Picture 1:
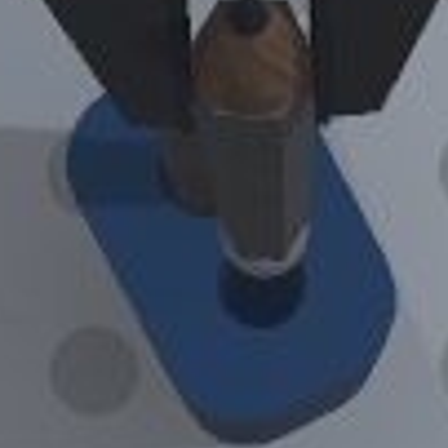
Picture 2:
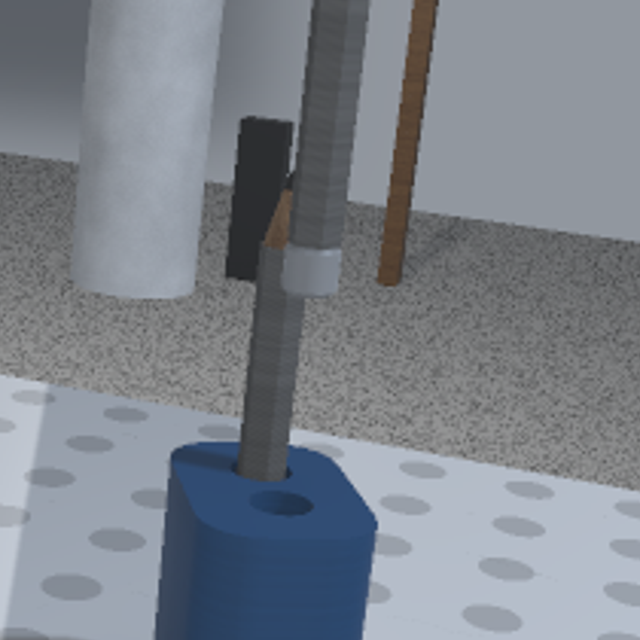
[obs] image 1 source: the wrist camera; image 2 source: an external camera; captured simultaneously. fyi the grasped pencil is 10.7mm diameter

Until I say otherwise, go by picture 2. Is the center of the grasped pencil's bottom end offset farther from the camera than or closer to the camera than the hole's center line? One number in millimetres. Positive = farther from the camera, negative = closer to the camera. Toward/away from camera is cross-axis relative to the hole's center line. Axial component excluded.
-0.9
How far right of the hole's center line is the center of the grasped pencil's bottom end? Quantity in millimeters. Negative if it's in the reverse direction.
0.7
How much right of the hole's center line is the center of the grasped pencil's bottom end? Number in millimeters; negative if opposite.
0.7
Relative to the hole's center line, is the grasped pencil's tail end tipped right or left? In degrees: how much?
0°
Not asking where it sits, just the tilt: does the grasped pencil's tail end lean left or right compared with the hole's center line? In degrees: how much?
0°
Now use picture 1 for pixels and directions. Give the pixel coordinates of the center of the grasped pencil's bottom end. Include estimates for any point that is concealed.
[264, 234]
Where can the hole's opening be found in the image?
[261, 283]
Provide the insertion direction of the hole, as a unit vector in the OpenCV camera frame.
[0.00, -0.04, 1.00]
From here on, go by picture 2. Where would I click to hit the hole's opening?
[280, 503]
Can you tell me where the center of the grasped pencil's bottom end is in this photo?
[308, 292]
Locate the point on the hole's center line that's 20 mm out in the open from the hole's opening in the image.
[291, 408]
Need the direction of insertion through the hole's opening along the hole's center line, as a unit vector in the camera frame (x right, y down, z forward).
[-0.09, 0.95, 0.30]
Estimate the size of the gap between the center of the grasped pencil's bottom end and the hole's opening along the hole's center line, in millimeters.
43.8 mm
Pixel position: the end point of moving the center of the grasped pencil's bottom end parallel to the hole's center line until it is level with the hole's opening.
[283, 505]
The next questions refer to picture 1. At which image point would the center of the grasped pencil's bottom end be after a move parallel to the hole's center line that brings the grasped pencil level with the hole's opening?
[266, 288]
